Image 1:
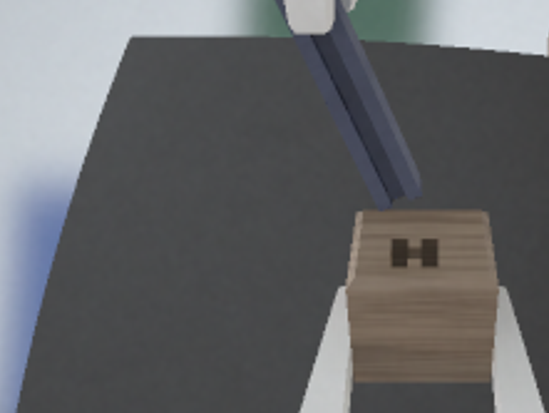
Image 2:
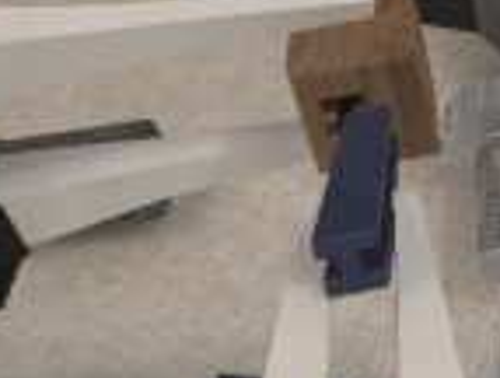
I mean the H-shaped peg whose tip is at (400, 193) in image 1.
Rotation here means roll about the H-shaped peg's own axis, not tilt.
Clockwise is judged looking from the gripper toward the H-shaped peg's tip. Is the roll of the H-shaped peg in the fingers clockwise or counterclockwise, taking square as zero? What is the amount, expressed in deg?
14° counterclockwise
